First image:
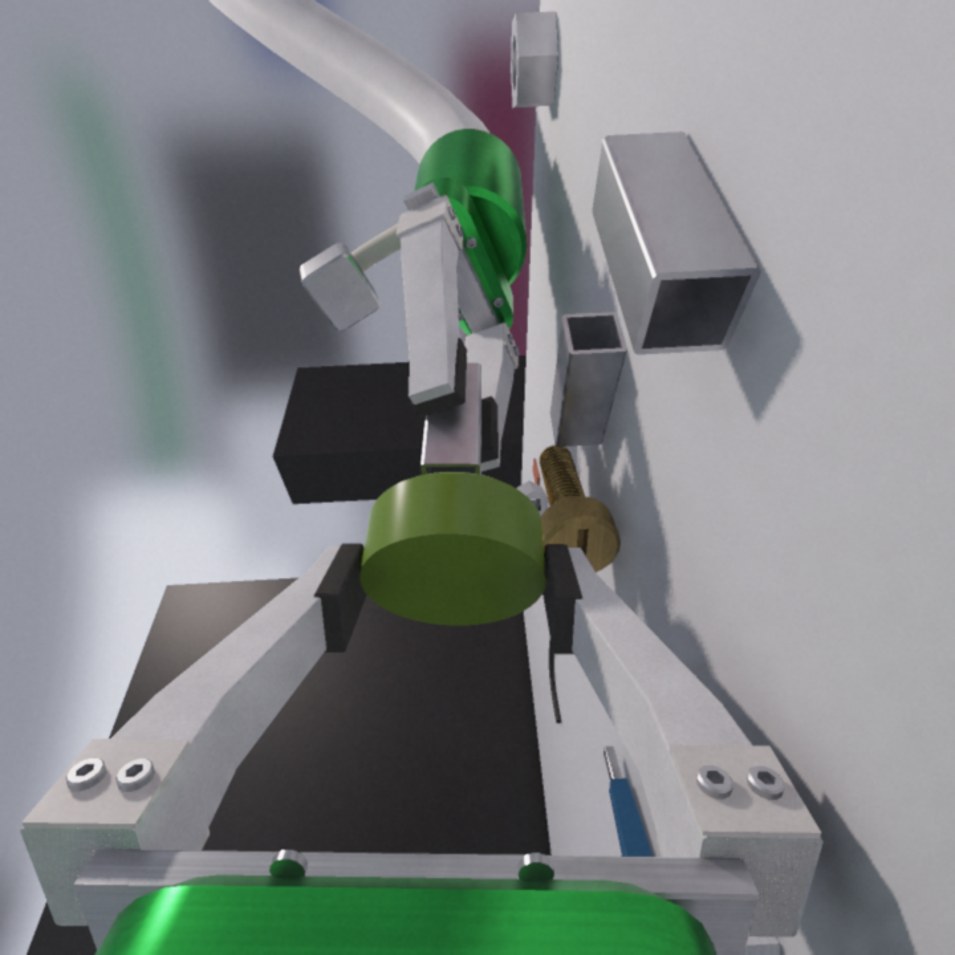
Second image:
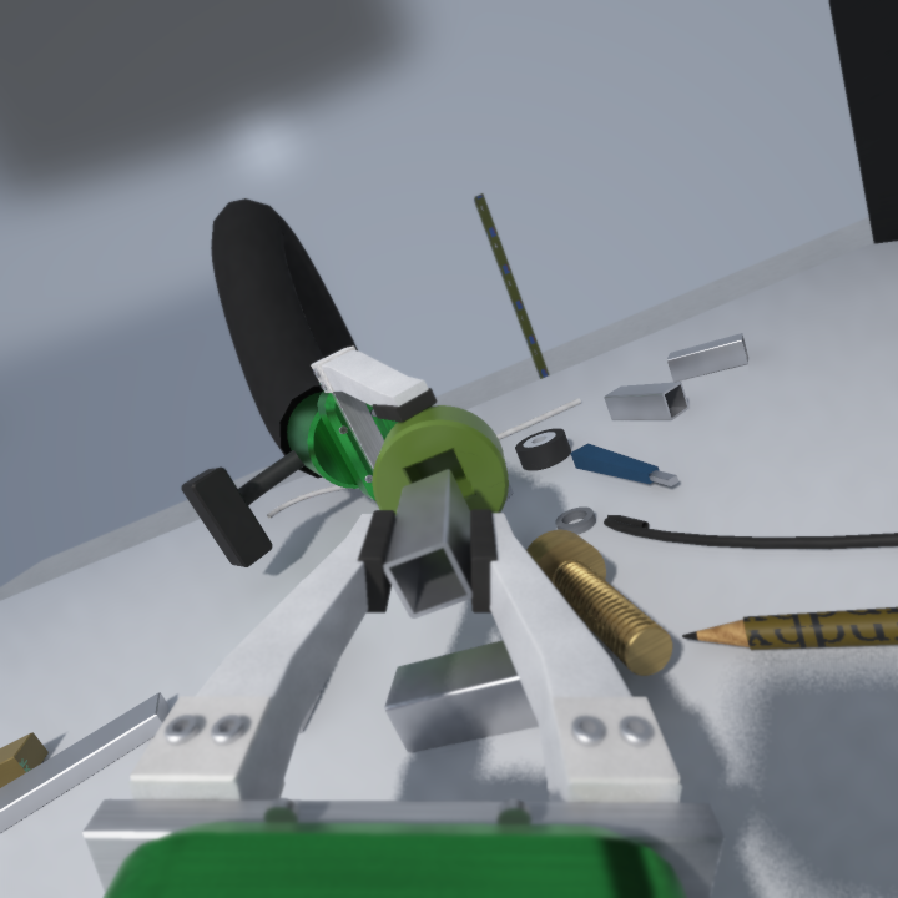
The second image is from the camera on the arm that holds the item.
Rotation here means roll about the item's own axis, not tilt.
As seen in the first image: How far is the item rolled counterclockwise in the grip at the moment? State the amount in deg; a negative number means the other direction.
-22.7

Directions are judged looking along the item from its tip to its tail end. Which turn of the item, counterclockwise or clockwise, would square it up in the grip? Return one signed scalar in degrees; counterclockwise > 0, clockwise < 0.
+22.7

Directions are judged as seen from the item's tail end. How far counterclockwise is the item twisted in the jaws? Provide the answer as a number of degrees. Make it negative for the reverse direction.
+22.7

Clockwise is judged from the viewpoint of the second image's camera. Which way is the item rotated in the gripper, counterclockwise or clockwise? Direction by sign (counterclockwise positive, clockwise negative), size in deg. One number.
+22.7
